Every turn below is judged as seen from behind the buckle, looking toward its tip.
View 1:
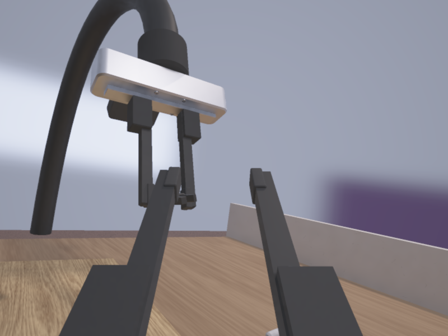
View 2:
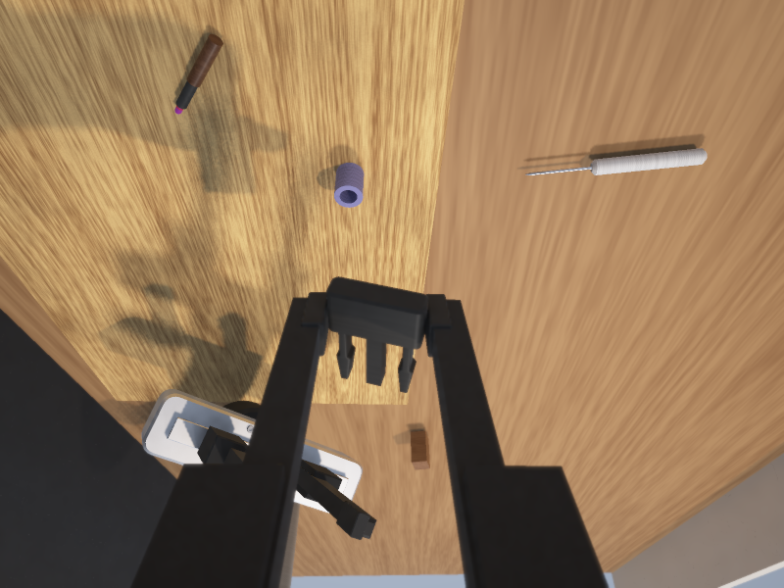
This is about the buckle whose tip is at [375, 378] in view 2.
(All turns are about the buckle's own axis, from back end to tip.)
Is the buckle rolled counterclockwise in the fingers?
No
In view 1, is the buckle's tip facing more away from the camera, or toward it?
Toward
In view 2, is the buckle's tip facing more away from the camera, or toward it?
Away
